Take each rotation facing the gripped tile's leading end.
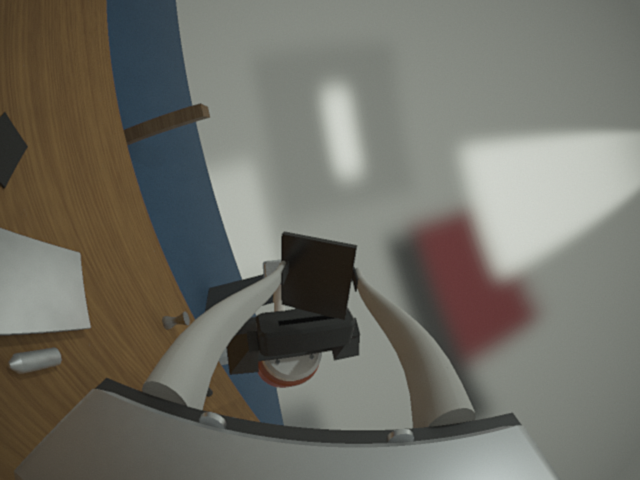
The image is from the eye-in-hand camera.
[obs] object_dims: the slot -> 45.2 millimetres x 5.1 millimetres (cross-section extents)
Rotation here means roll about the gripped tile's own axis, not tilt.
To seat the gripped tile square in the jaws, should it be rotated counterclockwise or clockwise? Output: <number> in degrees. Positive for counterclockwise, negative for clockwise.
-13
